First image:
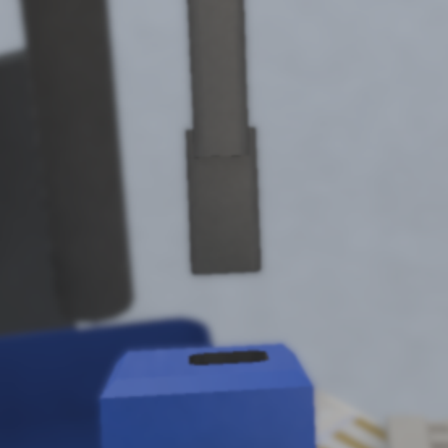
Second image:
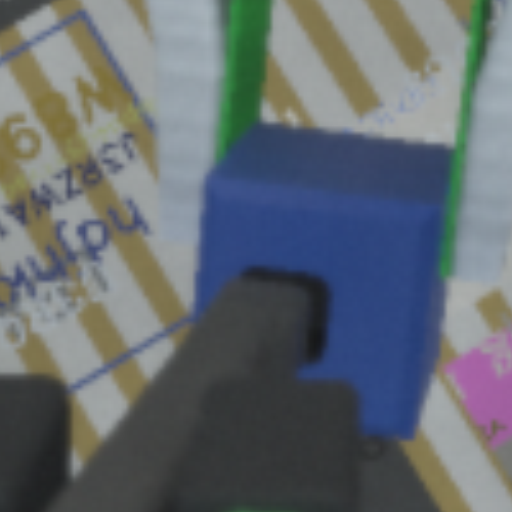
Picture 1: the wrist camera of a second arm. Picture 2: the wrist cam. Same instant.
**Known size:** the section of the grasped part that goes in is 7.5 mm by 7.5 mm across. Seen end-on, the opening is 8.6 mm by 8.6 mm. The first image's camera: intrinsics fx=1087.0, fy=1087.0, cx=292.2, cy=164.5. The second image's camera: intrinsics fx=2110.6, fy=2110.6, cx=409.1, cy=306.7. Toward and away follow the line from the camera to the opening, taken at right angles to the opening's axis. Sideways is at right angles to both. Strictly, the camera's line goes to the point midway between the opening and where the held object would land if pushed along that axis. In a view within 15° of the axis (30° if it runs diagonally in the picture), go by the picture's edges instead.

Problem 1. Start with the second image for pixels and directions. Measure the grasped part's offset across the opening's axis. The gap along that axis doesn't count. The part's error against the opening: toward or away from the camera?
Toward
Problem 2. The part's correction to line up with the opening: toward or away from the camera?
Away
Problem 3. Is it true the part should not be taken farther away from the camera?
No
